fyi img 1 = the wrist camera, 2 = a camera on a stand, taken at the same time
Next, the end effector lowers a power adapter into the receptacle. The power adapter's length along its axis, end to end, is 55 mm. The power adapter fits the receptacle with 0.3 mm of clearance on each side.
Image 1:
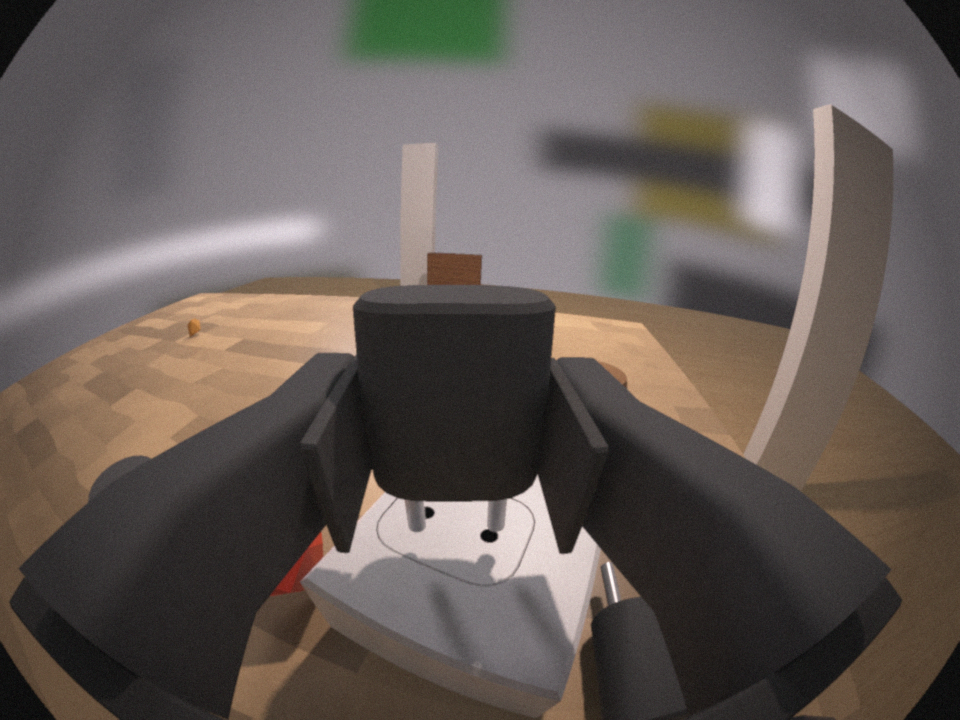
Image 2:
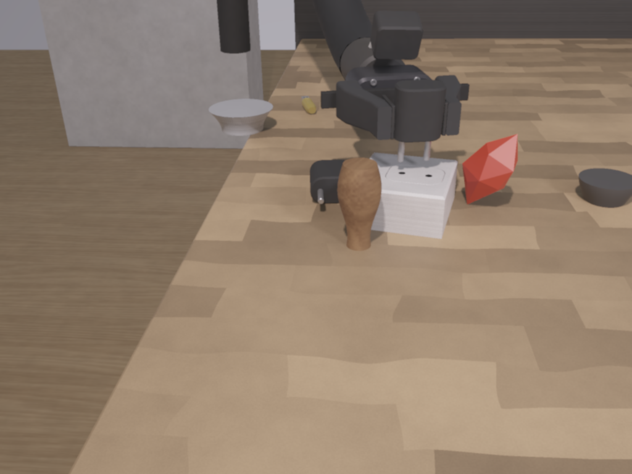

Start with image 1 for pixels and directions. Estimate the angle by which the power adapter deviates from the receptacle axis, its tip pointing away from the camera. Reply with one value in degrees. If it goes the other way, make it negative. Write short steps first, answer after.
Tip at (456, 527)
50 mm back along its center line: (454, 322)
If it were straight, that would be at (459, 327)
The difference has a component of 5.9 px away from the camera
At about 1.84 px/mm, that's 5.9 / 1.84 = 3.2 mm
Its back end leans asin(3.2 / 50) = 4° that way, so its tip points toward the camera
So: -4

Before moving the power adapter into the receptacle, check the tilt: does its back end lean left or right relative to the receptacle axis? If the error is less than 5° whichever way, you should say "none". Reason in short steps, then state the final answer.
Tip at (456, 527)
50 mm back along its center line: (454, 322)
If it were straight, that would be at (459, 327)
The difference has a component of 5.4 px left
At about 5.93 px/mm, that's 5.4 / 5.93 = 0.9 mm
Its back end leans asin(0.9 / 50) = 1° that way, so its tip points right
So: none

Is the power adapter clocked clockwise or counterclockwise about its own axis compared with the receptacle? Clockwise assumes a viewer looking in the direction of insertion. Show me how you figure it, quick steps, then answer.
Across its tip, its midline runs from (408, 526) to (504, 526)
Matched to the receptacle, that would run from (415, 512) to (501, 541)
So it's rolled about 26° counterclockwise
So: counterclockwise

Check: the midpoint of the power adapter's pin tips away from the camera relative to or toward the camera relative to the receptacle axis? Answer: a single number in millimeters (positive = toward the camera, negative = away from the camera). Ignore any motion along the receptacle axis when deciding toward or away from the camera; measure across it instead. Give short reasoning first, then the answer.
Image 1: tip at (456, 527), receptacle at (456, 524)
Image 2: tip at (413, 160), receptacle at (415, 174)
Let g be the gap along the axis, d the offset away from image 1's camera, and s the offset to the right in image 1
s ≈ 0.0 mm
In image 1 it looks -0.8 mm out along the axis: 0.63 g + 0.78 d = -0.8
In image 2 it looks 9.7 mm out along the axis: 0.93 g - 0.36 d - 0.11 s = 9.7
Solving: g = 7.6 mm, d = -7.2 mm
So: 7.2

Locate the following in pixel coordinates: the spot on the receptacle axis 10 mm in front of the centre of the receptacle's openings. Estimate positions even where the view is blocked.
(456, 500)

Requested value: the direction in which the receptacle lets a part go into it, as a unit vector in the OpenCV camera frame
[-0.05, 0.91, 0.40]

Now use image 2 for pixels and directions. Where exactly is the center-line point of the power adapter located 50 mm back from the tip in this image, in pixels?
(419, 92)

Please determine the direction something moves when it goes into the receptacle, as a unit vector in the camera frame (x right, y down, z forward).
[0.02, 0.88, 0.47]

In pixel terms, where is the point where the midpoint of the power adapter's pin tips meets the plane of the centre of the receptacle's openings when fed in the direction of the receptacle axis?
(412, 170)

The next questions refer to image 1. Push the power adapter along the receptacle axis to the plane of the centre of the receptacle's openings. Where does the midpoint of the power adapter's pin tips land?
(456, 545)

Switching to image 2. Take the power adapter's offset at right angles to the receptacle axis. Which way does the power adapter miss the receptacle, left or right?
left

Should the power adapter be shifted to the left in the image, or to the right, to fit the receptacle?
It should be shifted to the right.

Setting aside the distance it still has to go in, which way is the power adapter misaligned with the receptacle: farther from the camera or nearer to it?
Farther

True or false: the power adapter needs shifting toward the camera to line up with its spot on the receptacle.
True

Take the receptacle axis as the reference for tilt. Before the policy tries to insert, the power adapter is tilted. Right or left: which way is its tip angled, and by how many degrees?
Left, 2 degrees

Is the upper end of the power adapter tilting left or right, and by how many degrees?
Right, 2 degrees
